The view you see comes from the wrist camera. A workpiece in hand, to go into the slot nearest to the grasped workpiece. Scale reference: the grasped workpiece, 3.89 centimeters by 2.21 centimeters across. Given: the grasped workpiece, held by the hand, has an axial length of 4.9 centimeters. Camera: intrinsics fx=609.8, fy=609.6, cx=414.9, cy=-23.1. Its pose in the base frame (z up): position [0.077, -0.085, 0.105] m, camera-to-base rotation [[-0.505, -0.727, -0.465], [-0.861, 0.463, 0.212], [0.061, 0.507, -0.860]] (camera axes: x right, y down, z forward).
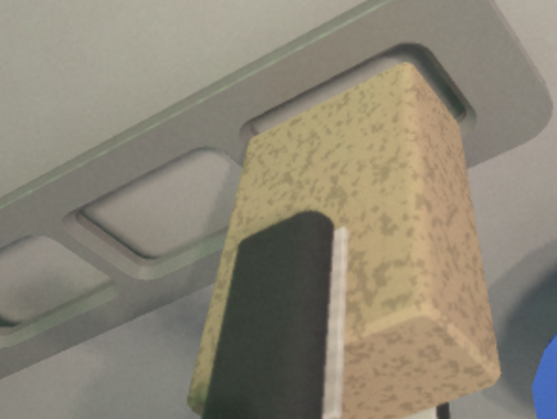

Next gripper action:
It's lined up and straight, so slide it straight in.
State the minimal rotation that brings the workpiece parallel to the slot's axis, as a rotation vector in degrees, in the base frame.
[0, 0, 0]
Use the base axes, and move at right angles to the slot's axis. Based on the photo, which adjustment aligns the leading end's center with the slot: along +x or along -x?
-x
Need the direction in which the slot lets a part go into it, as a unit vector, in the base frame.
[0.00, 0.00, -1.00]
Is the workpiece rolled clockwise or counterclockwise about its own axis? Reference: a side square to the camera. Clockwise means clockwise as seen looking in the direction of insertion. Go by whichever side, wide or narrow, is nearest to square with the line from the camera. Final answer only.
counterclockwise
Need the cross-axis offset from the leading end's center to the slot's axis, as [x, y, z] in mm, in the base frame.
[-1.2, -0.3, 0.0]
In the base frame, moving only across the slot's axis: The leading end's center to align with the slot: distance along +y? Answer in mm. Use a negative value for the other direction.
0
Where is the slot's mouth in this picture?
(358, 128)
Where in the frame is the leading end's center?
(354, 133)
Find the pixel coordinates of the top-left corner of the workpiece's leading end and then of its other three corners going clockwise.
(250, 139), (406, 60), (457, 126), (309, 195)
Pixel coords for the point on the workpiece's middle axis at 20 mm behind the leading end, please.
(351, 215)
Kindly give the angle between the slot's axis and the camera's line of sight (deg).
44
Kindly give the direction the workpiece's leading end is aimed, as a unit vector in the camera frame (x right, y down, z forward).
[-0.06, -0.50, 0.86]
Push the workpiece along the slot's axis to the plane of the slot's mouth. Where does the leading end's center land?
(354, 125)
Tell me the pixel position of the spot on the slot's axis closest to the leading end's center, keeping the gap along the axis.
(358, 135)
